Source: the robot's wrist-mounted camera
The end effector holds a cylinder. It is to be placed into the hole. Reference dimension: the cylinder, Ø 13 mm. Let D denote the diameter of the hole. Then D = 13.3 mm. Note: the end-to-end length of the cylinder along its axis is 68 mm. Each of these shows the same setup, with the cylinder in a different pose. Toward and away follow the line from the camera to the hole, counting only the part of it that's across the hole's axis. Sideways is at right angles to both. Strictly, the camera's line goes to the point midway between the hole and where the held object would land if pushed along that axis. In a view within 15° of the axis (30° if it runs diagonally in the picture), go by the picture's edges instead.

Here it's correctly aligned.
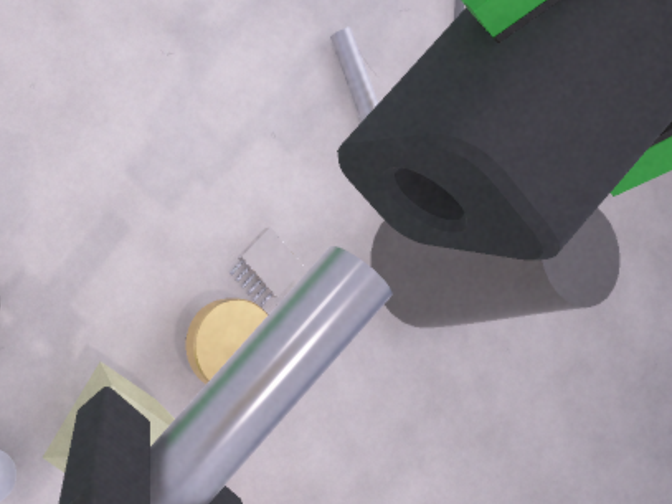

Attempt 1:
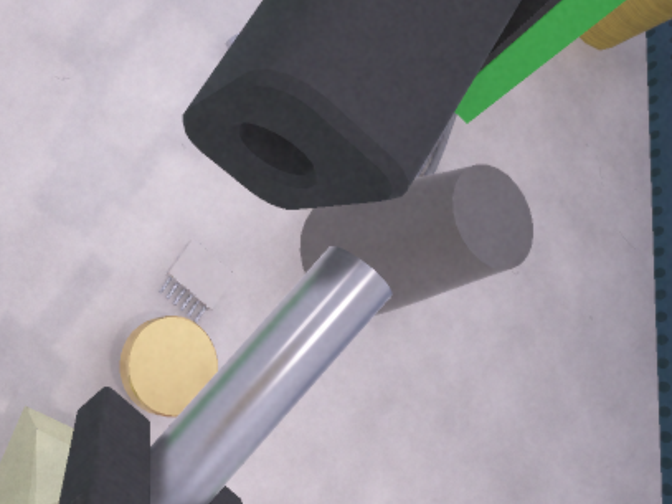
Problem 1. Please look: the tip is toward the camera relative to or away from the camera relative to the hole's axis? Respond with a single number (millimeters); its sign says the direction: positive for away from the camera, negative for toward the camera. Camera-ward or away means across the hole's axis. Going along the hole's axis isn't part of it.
14.8
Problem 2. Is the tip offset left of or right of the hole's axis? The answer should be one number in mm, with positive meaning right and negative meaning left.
21.7

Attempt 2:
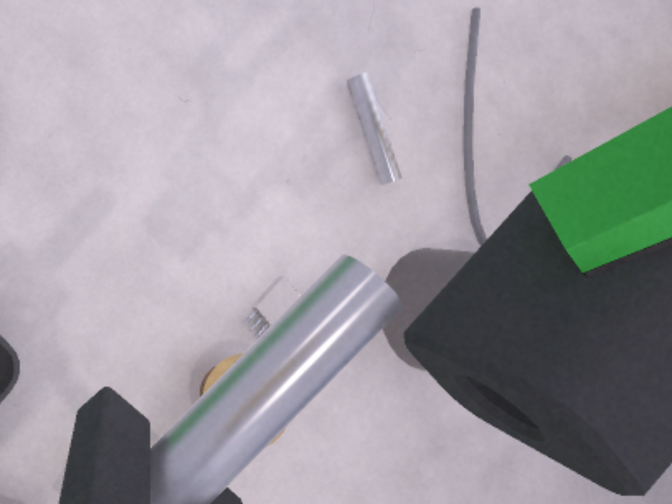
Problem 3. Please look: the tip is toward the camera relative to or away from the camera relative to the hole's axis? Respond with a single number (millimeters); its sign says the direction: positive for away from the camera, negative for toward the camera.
-17.8
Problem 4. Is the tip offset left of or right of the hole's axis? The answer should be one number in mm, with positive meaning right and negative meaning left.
-27.2

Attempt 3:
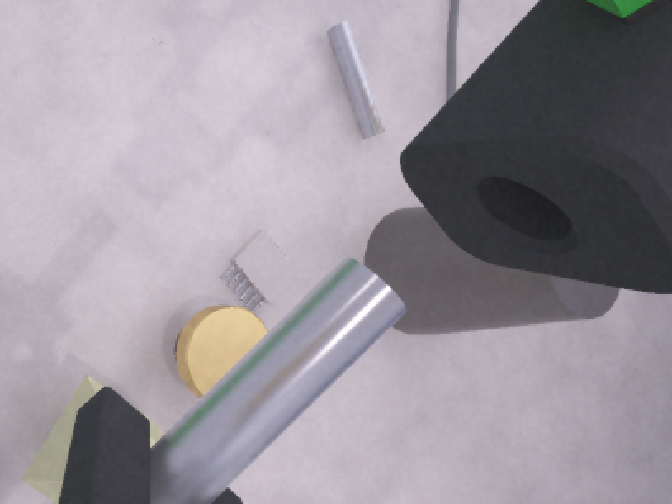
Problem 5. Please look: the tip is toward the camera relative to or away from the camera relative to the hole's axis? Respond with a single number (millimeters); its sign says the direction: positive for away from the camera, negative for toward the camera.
11.4
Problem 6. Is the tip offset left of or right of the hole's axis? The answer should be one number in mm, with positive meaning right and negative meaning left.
-8.7

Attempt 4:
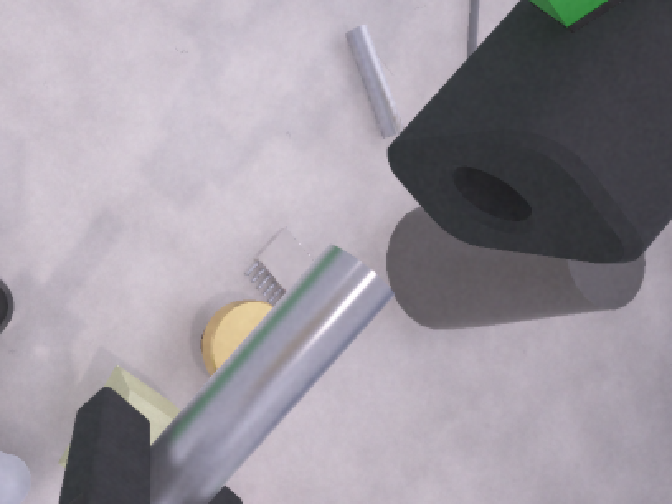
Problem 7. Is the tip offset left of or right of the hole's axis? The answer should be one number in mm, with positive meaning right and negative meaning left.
-7.2

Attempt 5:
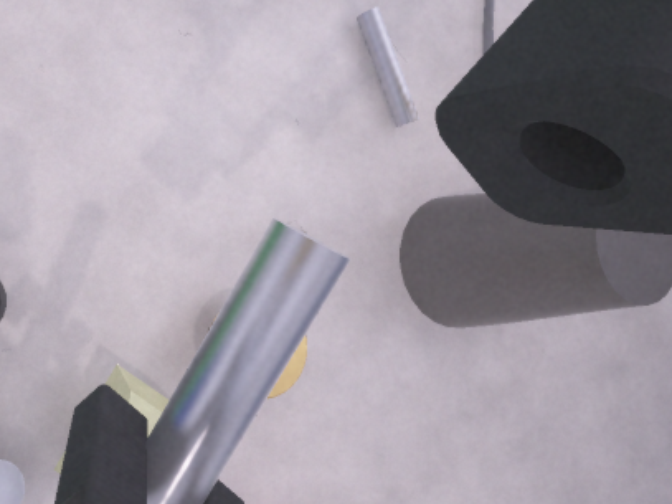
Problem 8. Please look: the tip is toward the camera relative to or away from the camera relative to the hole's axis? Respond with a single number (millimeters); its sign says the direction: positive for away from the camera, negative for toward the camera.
4.9
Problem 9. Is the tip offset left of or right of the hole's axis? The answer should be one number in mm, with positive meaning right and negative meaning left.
-18.8

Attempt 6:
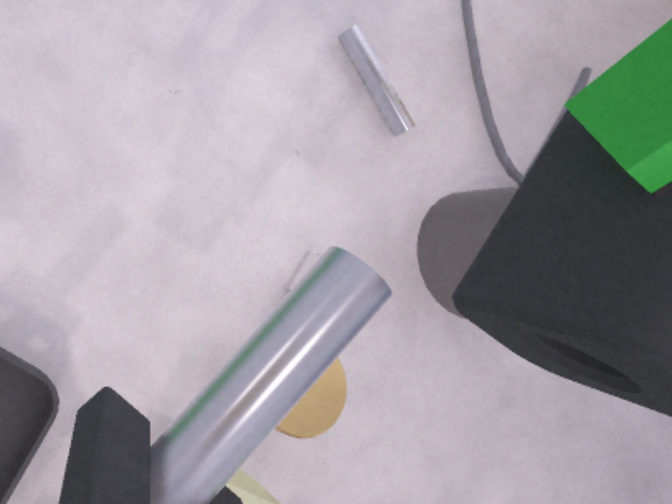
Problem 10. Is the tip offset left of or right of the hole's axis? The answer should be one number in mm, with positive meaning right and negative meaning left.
-32.9

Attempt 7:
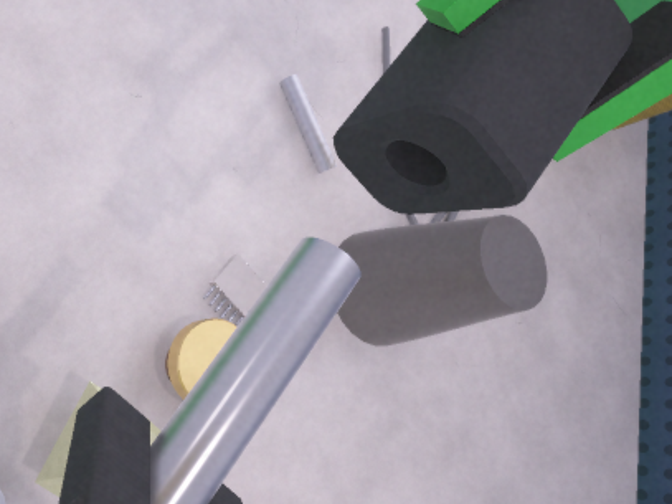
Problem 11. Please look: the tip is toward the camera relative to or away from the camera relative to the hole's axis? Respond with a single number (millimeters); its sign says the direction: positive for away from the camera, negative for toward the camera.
-5.2
